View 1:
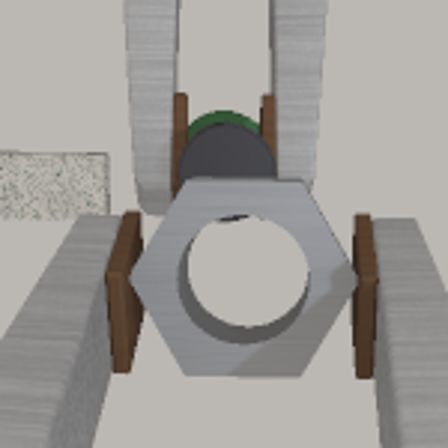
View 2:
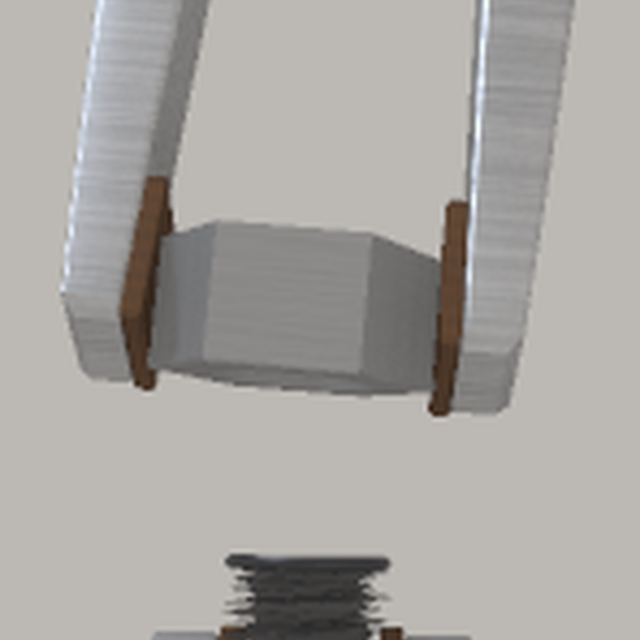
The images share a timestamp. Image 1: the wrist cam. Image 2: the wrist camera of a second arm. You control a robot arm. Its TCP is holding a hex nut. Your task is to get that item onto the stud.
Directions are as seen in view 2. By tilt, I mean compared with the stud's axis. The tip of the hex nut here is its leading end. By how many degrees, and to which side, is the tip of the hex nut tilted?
4° to the left

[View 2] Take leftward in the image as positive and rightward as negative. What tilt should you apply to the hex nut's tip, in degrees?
-4°

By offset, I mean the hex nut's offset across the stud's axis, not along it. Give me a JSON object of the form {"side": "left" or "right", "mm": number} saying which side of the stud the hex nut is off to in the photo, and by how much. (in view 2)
{"side": "left", "mm": 2.0}

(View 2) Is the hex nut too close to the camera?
No.

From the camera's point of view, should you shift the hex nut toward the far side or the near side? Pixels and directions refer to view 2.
The near side

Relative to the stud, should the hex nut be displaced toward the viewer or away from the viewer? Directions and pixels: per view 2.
Toward the viewer
